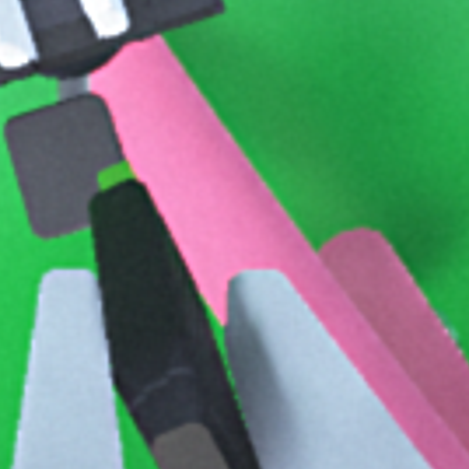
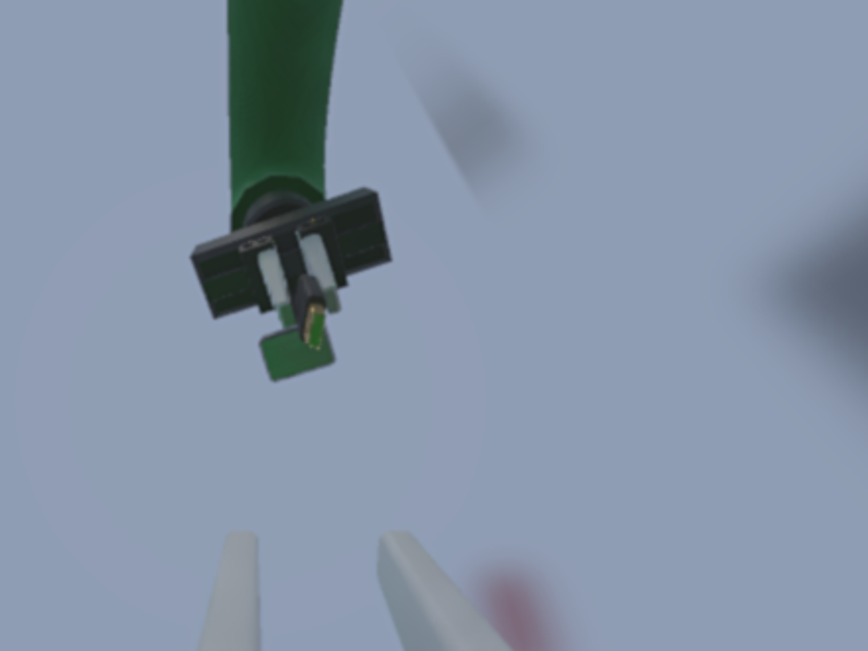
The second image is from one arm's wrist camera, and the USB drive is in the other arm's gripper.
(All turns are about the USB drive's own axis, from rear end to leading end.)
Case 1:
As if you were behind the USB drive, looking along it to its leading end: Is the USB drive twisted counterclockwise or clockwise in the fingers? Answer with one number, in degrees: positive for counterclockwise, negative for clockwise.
27
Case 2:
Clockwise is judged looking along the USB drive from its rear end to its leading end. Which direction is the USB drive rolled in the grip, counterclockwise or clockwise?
Counterclockwise
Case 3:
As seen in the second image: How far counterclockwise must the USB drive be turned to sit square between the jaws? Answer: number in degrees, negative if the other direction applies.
27
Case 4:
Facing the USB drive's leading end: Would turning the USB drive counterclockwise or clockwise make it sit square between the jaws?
Counterclockwise
